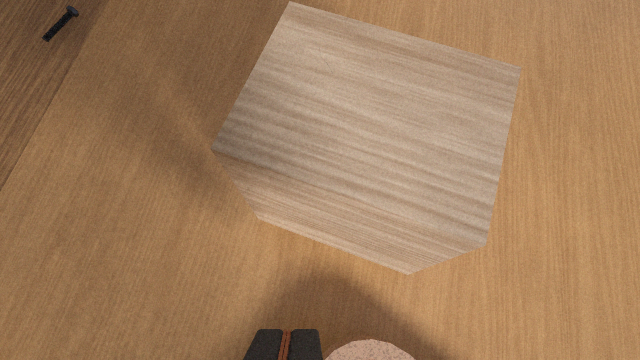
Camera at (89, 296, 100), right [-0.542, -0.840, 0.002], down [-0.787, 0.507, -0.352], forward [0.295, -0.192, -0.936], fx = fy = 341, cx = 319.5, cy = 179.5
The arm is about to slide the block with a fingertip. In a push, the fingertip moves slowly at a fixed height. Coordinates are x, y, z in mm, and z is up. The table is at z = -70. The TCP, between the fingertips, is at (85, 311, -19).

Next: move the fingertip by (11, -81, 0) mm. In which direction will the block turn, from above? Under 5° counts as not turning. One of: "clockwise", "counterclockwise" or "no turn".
counterclockwise

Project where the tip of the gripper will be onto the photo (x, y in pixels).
(459, 188)

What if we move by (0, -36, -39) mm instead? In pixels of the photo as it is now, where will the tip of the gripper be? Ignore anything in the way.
(365, 288)

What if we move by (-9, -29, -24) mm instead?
(368, 318)

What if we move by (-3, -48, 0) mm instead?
(413, 272)

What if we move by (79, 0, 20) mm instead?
(158, 128)
